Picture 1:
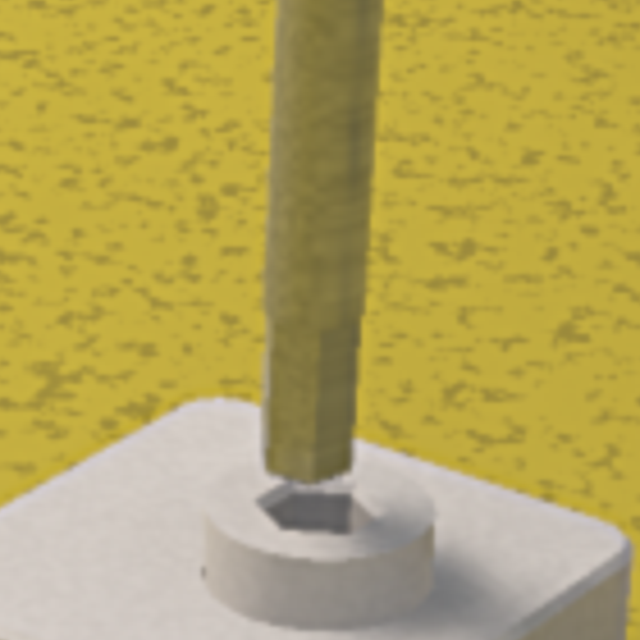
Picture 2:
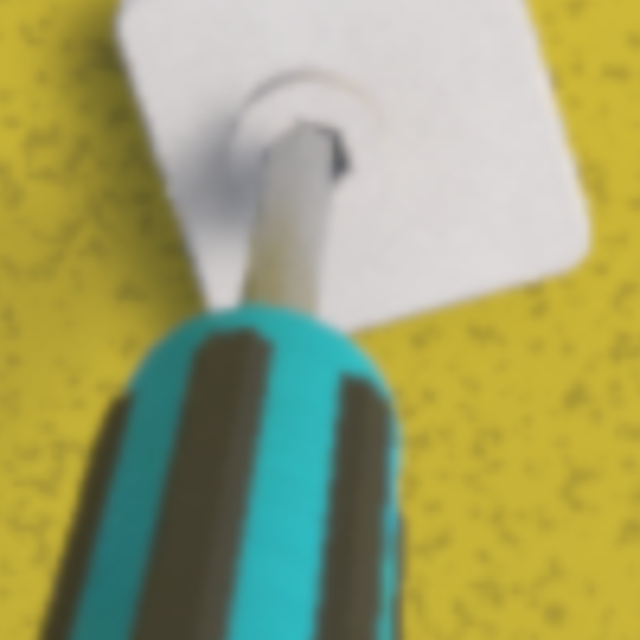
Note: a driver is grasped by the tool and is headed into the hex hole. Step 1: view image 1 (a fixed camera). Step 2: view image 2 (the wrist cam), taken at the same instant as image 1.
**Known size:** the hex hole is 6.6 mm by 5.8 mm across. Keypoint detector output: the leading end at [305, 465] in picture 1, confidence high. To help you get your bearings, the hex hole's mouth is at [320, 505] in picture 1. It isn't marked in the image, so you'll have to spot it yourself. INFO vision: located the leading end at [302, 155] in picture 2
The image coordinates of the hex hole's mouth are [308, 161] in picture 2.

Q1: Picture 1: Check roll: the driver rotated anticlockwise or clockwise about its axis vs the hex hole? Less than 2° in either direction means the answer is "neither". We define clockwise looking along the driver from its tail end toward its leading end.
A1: clockwise

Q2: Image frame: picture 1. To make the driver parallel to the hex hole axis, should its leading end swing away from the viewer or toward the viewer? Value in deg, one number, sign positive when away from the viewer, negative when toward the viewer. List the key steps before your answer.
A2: If it were straight, the driver would be seen about 64° from end-on
It's seen about 63° from end-on
Its tail end leans 64 - 63 = 1° toward the viewer, so its leading end points away from the viewer
So: -1

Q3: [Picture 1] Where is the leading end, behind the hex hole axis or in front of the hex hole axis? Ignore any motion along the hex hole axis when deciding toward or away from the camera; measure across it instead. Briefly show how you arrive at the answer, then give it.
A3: Picture 1: leading end at [305, 465], hex hole at [320, 505]
Picture 2: leading end at [302, 155], hex hole at [308, 161]
Let g be the gap along the axis, d the offset away from picture 1's camera, and s the offset to the right in picture 1
s ≈ -0.9 mm
In picture 1 it looks 2.3 mm out along the axis: 0.89 g + 0.45 d = 2.3
In picture 2 it looks -0.5 mm across the axis (right is positive): 0.82 d - 0.57 s = -0.5
Solving: g = 3.2 mm, d = -1.2 mm
So: in front

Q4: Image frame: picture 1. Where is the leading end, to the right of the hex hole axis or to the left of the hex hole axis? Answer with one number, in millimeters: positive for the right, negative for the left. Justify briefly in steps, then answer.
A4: Leading end at [305, 465], hex hole at [320, 505]
Gap along the axis ≈ 3.2 mm
Pushed straight in, it lands at [303, 515]
Its miss has a component of 16.2 px to the left
Scale that way ≈ 17.19 px/mm
Offset = 16.2 / 17.19 = 0.9 mm
So: -0.9
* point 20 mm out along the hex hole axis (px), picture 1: [334, 187]
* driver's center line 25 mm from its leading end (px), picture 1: [326, 59]
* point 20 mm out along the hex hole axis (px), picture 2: [302, 236]
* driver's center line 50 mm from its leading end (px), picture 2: [269, 363]
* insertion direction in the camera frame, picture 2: [0.07, -0.34, 0.94]
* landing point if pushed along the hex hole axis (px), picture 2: [303, 143]
